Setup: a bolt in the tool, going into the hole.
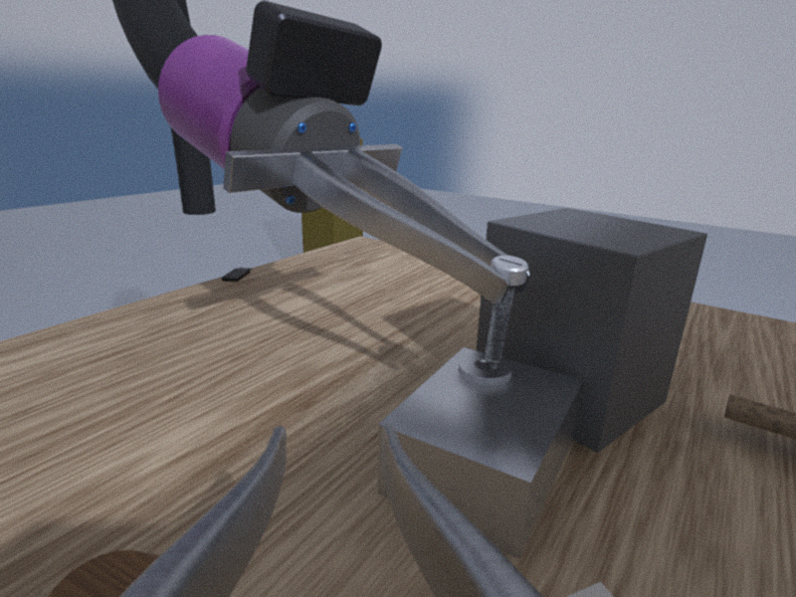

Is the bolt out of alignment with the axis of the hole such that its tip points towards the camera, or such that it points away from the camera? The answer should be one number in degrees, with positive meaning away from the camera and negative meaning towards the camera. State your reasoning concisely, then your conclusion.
Tip at [492, 357]
30 mm back along its center line: [503, 300]
If it were straight, that would be at [499, 296]
The difference has a component of 2.6 px towards the camera
At about 0.79 px/mm, that's 2.6 / 0.79 = 3.3 mm
Its top leans asin(3.3 / 30) = 6° that way, so its tip points away from the camera
Final answer: 6
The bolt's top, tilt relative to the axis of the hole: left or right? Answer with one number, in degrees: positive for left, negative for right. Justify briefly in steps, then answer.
Tip at [492, 357]
30 mm back along its center line: [503, 300]
If it were straight, that would be at [499, 296]
The difference has a component of 4.5 px right
At about 2.34 px/mm, that's 4.5 / 2.34 = 1.9 mm
Its top leans asin(1.9 / 30) = 4° that way, so its tip points left
Final answer: -4
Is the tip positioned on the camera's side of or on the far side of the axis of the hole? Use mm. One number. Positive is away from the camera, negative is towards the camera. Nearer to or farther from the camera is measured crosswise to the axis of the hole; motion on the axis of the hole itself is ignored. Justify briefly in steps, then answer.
Tip at [492, 357], hole at [485, 364]
Gap along the axis ≈ 0.6 mm
Pushed straight in, it lands at [492, 359]
Its miss has a component of 6.7 px away from the camera
Scale that way ≈ 1.01 px/mm
Offset = 6.7 / 1.01 = 6.6 mm
Final answer: 6.6
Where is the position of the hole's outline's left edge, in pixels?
[475, 363]
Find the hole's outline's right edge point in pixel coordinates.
[494, 366]
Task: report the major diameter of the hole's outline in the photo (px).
19 px
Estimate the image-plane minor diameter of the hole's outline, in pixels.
9 px
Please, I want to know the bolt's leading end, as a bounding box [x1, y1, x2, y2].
[484, 353, 501, 362]
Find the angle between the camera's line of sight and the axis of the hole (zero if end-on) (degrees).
62 degrees
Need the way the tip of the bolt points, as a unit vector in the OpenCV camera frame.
[-0.07, 0.88, 0.46]
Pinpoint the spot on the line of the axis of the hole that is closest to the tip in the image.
[485, 363]
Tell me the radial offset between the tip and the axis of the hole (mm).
7.3 mm
